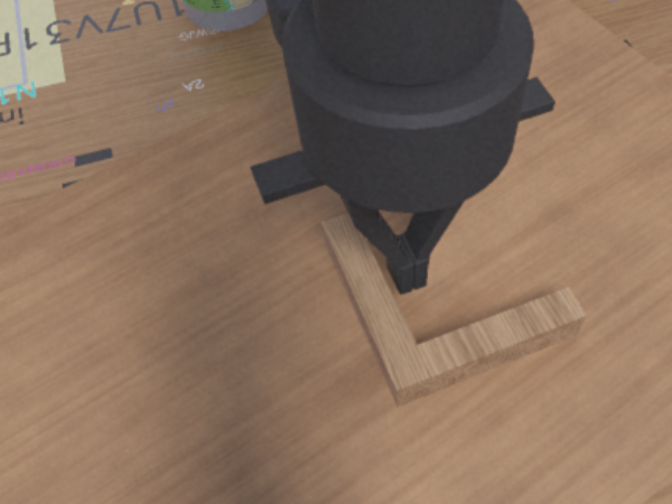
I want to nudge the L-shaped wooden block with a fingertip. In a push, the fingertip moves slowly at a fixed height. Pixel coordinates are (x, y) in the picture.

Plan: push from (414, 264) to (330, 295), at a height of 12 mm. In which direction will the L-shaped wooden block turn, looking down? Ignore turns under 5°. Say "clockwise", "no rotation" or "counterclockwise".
counterclockwise
